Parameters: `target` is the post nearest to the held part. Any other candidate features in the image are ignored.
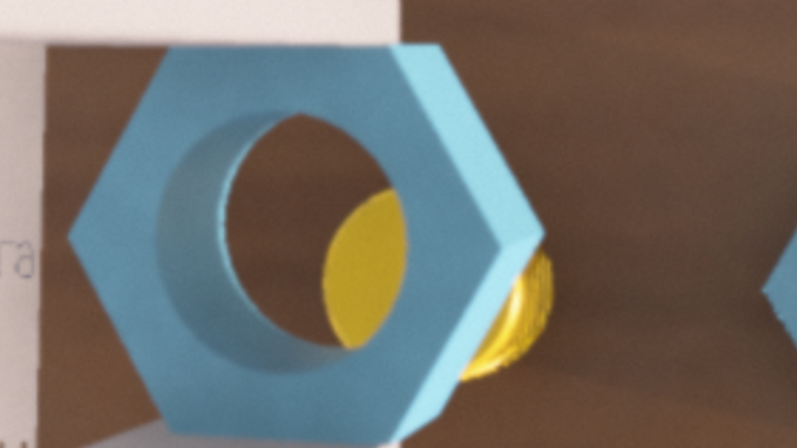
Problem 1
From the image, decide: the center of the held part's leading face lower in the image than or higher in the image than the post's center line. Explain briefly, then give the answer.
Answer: Leading end at (337, 226), post at (420, 283)
Gap along the axis ≈ 11.1 mm
Pushed straight on, it lands at (373, 233)
Its miss has a component of 50.5 px toward the top of the picture
Scale that way ≈ 17.34 px/mm
Offset = 50.5 / 17.34 = 2.9 mm
Answer: Higher
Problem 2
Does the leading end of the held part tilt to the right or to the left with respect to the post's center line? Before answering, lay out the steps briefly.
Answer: Leading end at (337, 226)
10 mm back along its center line: (279, 242)
If it were straight, that would be at (298, 219)
The difference has a component of 19.5 px to the left
At about 20.11 px/mm, that's 19.5 / 20.11 = 1.0 mm
Its tail end leans asin(1.0 / 10) = 6° that way, so its leading end points to the right
Answer: Right
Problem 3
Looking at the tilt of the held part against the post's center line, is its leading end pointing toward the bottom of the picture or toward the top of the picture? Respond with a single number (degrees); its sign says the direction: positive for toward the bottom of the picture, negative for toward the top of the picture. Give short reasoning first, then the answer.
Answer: Leading end at (337, 226)
10 mm back along its center line: (279, 242)
If it were straight, that would be at (298, 219)
The difference has a component of 22.6 px toward the bottom of the picture
At about 20.62 px/mm, that's 22.6 / 20.62 = 1.1 mm
Its tail end leans asin(1.1 / 10) = 6° that way, so its leading end points toward the top of the picture
Answer: -6
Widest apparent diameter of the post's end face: 200 px
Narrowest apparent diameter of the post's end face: 196 px
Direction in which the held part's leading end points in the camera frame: [0.31, 0.00, 0.95]
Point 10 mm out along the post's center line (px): (391, 281)
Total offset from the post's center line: 4.0 mm
